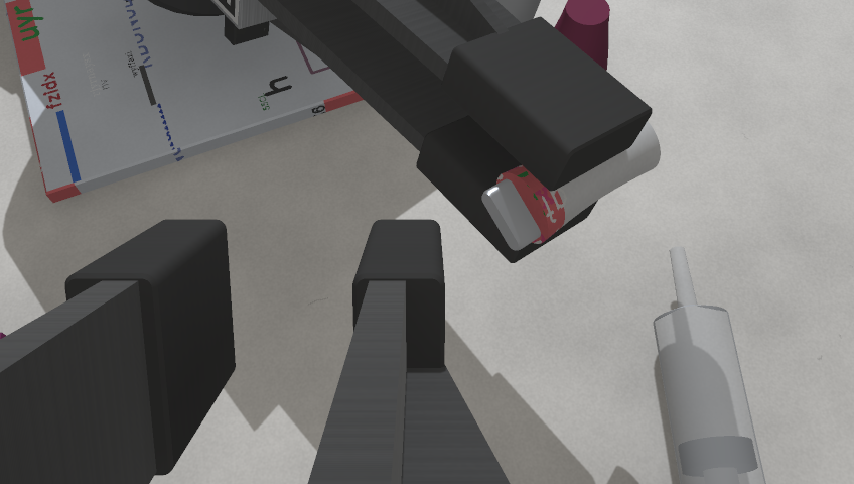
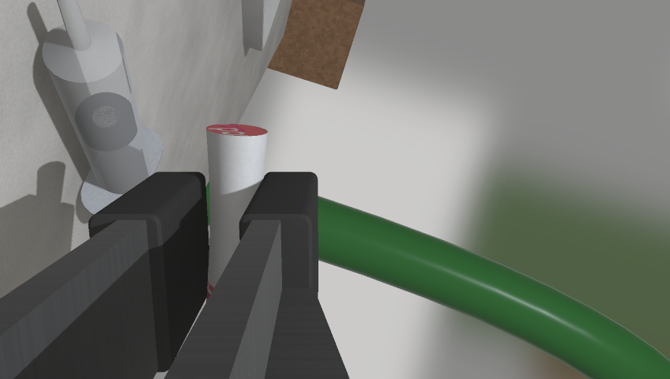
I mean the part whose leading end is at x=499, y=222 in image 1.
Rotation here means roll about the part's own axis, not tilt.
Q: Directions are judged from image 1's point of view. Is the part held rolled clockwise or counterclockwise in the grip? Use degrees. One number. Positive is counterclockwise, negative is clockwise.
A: -25
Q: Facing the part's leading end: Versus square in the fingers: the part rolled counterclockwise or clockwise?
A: Clockwise
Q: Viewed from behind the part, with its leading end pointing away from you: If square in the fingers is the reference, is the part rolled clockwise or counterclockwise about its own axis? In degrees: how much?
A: Counterclockwise, 25 deg
